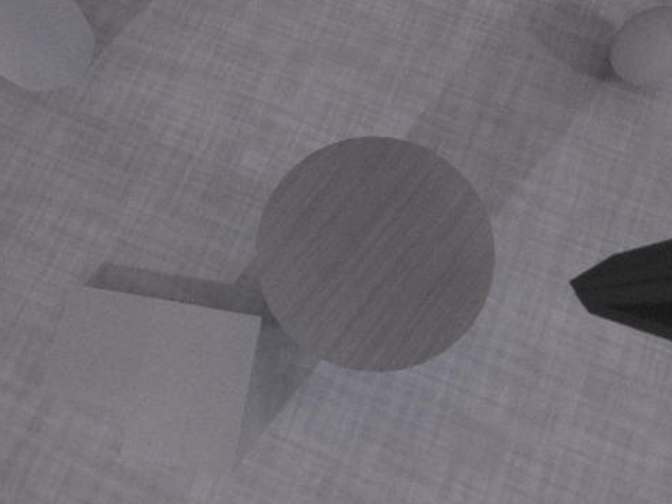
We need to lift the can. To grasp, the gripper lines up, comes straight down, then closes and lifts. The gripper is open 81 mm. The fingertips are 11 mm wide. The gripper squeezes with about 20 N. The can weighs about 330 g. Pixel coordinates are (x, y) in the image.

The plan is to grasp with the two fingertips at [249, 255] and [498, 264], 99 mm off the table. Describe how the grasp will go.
It's held firmly, and lifts cleanly.
